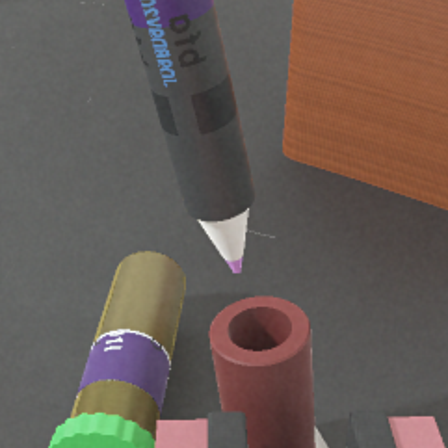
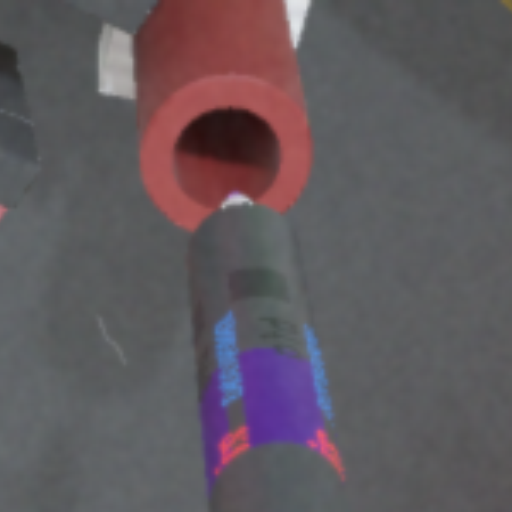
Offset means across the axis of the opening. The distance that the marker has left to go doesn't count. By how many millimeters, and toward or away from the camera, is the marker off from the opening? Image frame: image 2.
3.2 mm toward the camera.
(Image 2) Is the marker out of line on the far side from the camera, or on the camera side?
On the camera side, 3.2 mm.
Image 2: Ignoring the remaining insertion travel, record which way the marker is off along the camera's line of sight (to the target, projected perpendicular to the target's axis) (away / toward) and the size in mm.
Toward, 3.2 mm
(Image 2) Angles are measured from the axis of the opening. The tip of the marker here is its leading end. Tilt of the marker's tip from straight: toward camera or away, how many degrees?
Away, 6°
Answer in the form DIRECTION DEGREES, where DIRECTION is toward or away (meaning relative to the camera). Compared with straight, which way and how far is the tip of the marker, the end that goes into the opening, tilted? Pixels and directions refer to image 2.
away 6
